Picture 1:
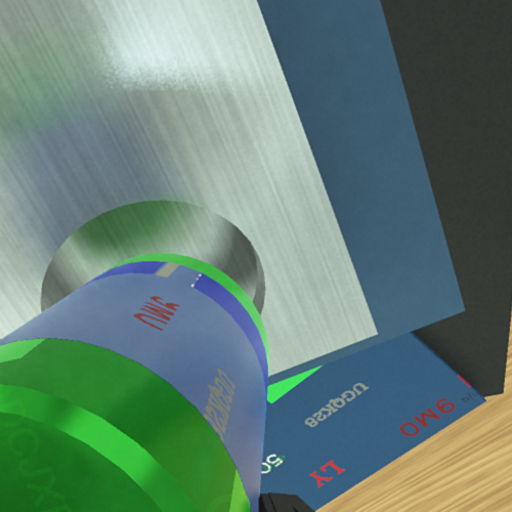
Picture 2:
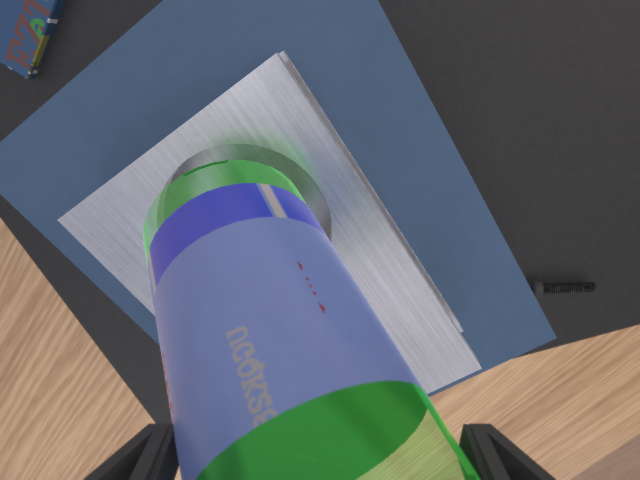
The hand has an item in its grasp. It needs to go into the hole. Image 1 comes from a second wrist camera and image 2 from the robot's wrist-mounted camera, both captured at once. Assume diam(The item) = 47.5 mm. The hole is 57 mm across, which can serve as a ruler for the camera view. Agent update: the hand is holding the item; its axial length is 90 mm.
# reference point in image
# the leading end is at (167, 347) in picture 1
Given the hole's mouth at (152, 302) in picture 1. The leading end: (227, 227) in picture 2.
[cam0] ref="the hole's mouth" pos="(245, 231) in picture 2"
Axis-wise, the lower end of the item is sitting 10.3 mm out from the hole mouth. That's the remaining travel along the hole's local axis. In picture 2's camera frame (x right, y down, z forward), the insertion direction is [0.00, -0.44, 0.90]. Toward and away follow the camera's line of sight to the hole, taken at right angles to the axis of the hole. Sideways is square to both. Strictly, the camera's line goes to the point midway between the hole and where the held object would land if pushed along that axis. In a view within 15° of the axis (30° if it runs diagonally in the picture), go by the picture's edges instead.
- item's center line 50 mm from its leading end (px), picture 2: (280, 363)
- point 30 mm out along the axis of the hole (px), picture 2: (227, 277)
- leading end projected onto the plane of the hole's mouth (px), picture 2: (233, 214)
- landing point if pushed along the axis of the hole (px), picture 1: (160, 322)
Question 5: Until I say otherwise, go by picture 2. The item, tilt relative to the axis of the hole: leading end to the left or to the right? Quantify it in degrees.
left, 27°
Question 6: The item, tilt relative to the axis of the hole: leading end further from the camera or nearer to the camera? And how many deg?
nearer, 5°
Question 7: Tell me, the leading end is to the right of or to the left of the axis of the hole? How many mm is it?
left, 6 mm
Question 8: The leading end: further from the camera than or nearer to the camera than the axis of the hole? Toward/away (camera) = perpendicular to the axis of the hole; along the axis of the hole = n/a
nearer
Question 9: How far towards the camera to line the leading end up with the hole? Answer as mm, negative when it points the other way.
-4
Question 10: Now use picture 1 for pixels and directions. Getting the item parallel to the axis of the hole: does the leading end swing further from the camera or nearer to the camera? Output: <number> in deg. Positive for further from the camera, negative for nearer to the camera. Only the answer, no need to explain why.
-24
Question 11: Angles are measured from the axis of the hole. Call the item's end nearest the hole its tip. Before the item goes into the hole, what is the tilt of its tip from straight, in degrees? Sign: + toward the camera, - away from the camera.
-24°
